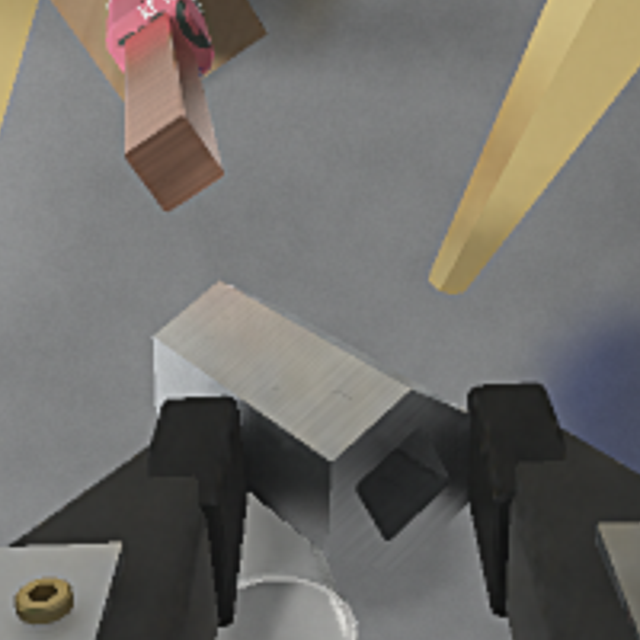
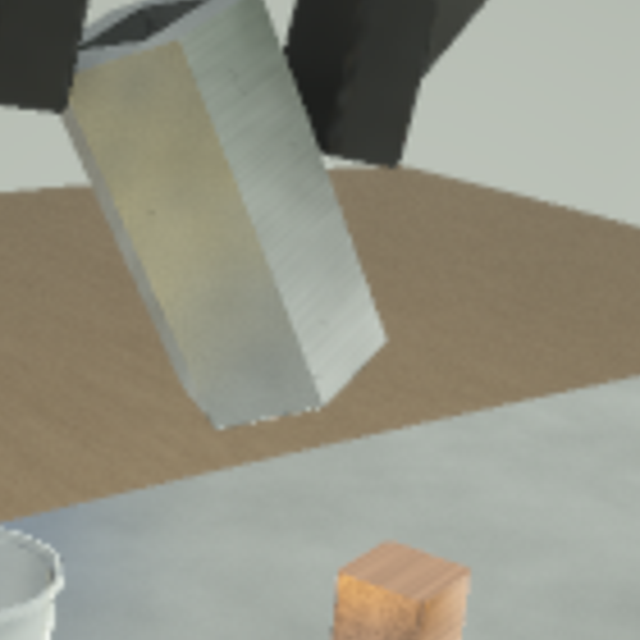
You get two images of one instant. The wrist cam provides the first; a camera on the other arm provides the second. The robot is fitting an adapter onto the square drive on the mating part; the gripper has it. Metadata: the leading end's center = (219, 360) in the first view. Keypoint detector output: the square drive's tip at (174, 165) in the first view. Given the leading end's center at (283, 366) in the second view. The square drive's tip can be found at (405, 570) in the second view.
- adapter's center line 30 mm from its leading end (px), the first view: (357, 453)
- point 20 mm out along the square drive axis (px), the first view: (181, 219)
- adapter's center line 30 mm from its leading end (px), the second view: (176, 102)
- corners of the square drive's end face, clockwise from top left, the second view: (334, 571), (387, 539), (473, 569), (424, 603)
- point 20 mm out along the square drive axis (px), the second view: (428, 364)
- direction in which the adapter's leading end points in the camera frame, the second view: [0.32, 0.73, 0.60]
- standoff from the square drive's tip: 13.1 mm
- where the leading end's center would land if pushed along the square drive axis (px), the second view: (274, 485)
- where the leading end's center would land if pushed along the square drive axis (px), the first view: (213, 318)
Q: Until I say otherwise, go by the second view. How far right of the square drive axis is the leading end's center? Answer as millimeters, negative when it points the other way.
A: -13.6
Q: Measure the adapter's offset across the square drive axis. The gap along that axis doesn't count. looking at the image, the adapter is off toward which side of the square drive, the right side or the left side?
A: the left side
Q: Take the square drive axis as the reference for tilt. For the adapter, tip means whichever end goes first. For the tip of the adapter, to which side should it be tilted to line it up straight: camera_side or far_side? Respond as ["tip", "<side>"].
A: ["tip", "camera_side"]
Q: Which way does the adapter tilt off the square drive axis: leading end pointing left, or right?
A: right
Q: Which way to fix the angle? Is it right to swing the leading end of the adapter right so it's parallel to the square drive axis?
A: no
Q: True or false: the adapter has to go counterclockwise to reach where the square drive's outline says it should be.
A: True.
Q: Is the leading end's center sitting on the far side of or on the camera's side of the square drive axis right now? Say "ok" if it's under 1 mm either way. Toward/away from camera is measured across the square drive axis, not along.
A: far side
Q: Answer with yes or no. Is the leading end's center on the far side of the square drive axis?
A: yes
